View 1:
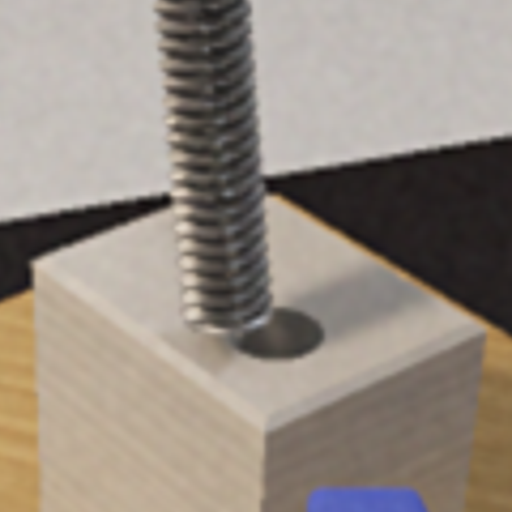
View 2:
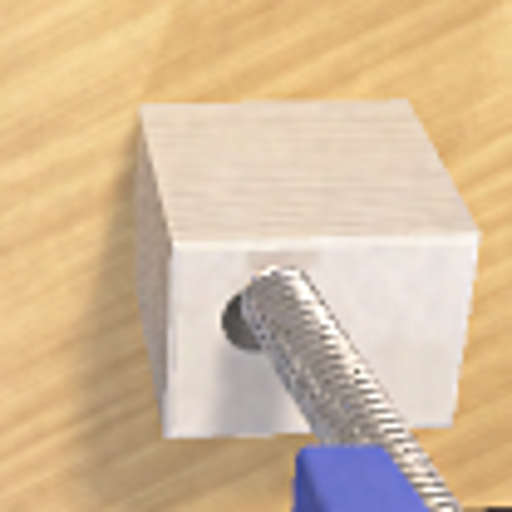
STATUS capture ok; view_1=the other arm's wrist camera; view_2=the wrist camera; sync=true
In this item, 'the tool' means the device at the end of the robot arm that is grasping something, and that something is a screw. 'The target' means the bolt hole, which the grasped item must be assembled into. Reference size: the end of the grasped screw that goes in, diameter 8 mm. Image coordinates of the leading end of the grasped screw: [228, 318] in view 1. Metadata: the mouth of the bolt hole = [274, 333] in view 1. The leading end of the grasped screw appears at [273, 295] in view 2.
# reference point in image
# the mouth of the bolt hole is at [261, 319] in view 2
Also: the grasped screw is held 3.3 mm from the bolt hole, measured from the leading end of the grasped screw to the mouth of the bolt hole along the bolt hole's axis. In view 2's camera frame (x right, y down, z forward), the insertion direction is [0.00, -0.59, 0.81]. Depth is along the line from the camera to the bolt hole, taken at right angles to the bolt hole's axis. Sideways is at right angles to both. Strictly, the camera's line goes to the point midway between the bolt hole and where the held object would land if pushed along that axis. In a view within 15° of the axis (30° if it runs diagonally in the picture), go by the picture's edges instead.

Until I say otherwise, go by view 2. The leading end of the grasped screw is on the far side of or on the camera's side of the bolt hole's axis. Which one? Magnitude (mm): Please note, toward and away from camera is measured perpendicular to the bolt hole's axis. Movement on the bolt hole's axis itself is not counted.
4.6 mm to the camera's side
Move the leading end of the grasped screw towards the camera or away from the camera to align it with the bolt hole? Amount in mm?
4.6 mm away
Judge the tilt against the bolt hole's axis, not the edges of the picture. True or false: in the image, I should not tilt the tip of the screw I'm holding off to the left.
True
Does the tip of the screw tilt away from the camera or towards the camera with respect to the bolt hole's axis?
Towards
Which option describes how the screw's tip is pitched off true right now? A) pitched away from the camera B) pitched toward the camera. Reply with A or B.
B
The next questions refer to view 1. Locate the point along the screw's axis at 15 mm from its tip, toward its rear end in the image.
[214, 151]
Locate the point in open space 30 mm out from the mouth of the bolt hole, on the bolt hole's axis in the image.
[292, 12]
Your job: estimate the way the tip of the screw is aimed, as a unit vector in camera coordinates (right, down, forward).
[0.12, 0.88, 0.47]
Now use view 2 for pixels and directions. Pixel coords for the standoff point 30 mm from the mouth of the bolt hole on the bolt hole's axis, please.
[312, 494]
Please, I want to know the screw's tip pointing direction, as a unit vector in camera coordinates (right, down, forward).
[-0.18, -0.58, 0.80]
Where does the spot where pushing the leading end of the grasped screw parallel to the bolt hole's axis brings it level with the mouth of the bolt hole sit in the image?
[268, 279]
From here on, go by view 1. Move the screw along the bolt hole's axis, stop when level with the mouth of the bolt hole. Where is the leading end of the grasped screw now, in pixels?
[226, 350]
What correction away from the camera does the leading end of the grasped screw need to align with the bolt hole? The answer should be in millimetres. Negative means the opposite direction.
2.9
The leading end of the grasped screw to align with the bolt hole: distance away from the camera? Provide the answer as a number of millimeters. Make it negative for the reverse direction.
2.9
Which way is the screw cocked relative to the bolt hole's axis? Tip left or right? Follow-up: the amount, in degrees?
6° right
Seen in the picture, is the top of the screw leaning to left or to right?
left
